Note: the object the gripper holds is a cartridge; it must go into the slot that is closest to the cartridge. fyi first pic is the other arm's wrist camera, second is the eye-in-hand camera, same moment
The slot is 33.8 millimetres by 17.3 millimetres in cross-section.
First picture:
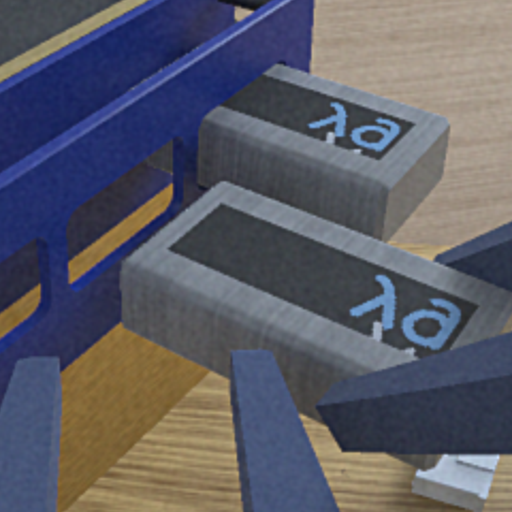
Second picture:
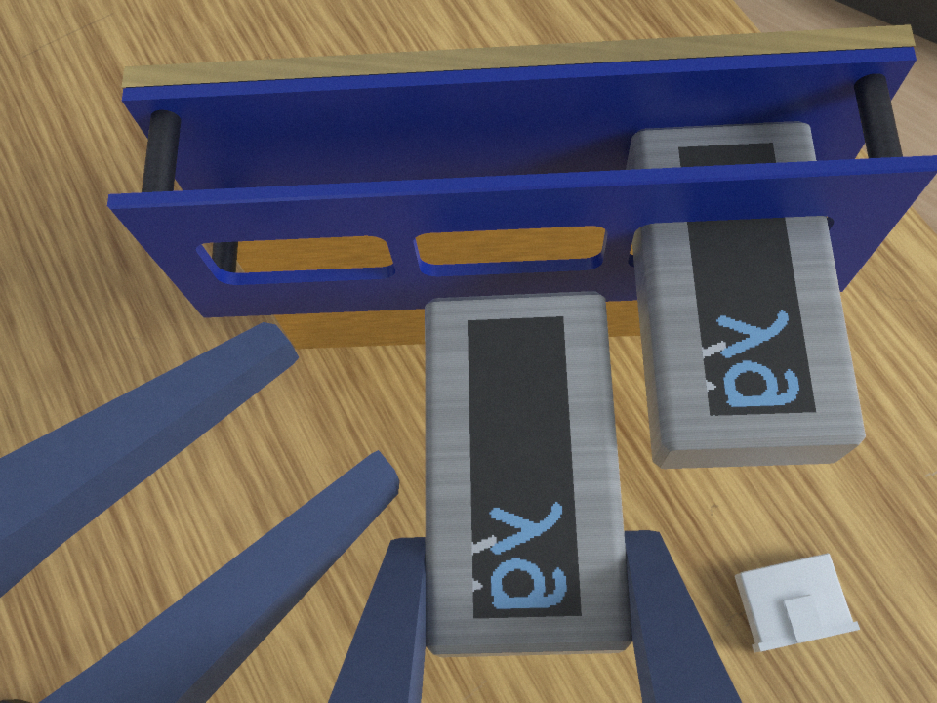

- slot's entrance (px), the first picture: [129, 211]
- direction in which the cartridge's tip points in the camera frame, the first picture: [-0.77, -0.30, 0.56]
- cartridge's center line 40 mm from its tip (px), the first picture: [372, 337]
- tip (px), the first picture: [171, 250]
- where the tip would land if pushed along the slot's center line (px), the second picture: [513, 264]
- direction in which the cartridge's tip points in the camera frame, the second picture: [-0.02, -0.94, 0.35]
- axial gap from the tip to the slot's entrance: 9 mm
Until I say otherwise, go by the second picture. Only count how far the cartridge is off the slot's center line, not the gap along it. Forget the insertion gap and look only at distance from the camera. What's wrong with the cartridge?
Too far from the camera.
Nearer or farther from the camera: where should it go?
nearer
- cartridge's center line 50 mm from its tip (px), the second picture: [526, 593]
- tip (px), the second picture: [514, 309]
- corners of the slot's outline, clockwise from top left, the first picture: [65, 216], [184, 130], [183, 207], [70, 297]
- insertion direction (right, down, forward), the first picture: [-0.77, -0.30, 0.56]
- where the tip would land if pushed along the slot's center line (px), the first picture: [131, 233]
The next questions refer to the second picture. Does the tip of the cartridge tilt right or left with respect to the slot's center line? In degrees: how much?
0°
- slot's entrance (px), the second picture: [510, 252]
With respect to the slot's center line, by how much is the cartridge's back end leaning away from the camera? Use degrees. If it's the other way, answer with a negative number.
0
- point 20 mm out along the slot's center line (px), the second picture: [514, 357]
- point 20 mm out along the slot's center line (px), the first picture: [223, 251]
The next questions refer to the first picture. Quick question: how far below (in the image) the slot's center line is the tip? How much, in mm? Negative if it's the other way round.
+3
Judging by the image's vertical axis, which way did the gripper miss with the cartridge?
Down
